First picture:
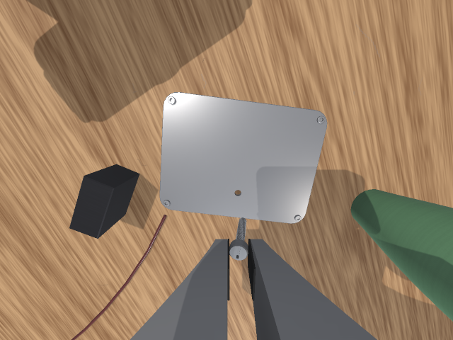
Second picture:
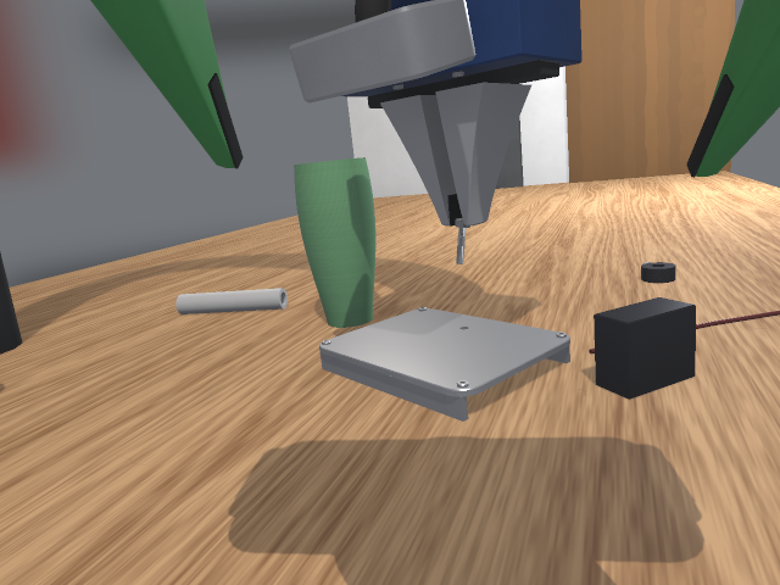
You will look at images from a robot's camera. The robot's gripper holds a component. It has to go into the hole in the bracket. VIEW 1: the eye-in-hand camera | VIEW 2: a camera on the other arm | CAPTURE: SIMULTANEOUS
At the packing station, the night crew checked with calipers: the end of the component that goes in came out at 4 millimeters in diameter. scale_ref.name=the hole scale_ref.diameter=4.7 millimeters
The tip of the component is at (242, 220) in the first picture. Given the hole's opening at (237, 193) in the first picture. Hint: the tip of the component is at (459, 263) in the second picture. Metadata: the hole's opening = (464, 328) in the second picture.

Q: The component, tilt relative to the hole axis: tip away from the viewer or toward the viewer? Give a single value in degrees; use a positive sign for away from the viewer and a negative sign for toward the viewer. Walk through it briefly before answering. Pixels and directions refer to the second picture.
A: If it were straight, the component would be seen about 79° from end-on
It's seen about 76° from end-on
Its rear end leans 79 - 76 = 3° toward the viewer, so its tip points away from the viewer
Final answer: 3
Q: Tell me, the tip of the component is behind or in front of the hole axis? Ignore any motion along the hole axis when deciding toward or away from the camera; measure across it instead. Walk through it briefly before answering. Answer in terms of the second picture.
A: The second picture: tip at (459, 263), hole at (464, 328)
The first picture: tip at (242, 220), hole at (237, 193)
Let g be the gap along the axis, d the offset away from the second picture's camera, and s the offset to the right in the second picture
s ≈ 0.3 mm
In the second picture it looks 32.8 mm out along the axis: 0.95 g + 0.3 d = 32.8
In the first picture it looks 14.2 mm out along the axis: 0.38 g + 0.82 d + 0.44 s = 14.2
Solving: g = 34.1 mm, d = 1.4 mm
Final answer: behind
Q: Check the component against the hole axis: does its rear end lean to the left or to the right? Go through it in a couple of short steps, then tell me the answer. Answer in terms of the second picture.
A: Tip at (459, 263)
20 mm back along its center line: (462, 224)
If it were straight, that would be at (456, 224)
The difference has a component of 6.2 px to the right
At about 2.01 px/mm, that's 6.2 / 2.01 = 3.1 mm
Its rear end leans asin(3.1 / 20) = 9° that way, so its tip points to the left
Final answer: right
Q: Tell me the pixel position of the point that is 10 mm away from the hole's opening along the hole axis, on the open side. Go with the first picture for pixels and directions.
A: (238, 198)
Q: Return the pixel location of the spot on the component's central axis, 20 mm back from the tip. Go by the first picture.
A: (238, 248)
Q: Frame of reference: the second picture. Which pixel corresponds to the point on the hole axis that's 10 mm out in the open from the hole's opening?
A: (462, 309)
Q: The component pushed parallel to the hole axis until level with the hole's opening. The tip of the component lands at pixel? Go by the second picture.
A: (464, 327)
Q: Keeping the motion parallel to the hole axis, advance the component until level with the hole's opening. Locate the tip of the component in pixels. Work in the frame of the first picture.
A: (239, 195)
